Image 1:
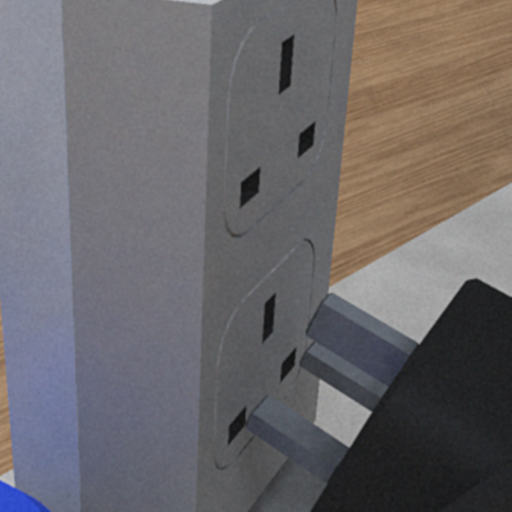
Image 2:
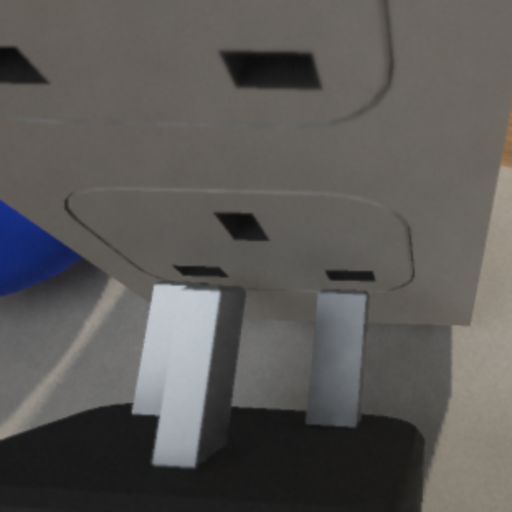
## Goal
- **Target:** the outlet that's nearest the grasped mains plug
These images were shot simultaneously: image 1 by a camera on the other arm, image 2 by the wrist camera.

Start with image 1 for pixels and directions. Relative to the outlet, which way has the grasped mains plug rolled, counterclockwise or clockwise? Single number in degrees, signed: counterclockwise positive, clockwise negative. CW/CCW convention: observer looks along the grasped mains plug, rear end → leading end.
0
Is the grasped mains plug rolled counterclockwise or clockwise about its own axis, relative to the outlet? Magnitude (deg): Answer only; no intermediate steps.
0°
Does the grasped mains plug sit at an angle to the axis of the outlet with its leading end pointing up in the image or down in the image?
Up
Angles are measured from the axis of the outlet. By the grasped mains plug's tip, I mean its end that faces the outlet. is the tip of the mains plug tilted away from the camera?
no
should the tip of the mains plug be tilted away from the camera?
yes
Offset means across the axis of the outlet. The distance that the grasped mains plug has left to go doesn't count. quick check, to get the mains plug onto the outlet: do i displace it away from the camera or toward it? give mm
away from the camera, 2.5 mm
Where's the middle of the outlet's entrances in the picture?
(266, 352)
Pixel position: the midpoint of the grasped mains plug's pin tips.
(301, 342)
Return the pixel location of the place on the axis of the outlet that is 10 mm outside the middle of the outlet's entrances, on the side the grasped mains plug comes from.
(320, 370)
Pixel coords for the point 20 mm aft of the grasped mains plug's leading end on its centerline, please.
(407, 408)
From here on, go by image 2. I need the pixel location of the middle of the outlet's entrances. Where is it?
(258, 249)
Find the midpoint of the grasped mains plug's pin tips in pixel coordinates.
(240, 285)
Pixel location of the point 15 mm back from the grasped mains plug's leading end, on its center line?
(221, 424)
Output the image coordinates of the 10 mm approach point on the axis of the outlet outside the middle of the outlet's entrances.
(242, 328)
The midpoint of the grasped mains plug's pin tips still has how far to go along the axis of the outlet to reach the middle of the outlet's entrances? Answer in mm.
6.1 mm
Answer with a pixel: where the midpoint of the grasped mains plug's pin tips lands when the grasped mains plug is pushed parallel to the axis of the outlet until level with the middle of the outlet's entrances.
(250, 237)
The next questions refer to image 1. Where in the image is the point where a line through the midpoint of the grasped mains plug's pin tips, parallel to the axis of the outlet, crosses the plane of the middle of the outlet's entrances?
(268, 332)
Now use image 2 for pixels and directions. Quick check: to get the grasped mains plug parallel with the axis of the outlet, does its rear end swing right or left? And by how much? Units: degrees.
5° left
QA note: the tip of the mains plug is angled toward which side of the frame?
Left
